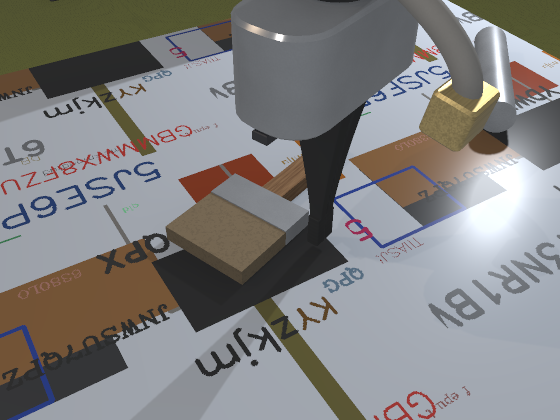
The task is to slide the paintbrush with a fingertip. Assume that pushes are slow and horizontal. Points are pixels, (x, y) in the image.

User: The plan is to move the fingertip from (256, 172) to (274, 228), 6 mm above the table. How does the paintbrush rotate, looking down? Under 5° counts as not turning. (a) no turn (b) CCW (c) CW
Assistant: c
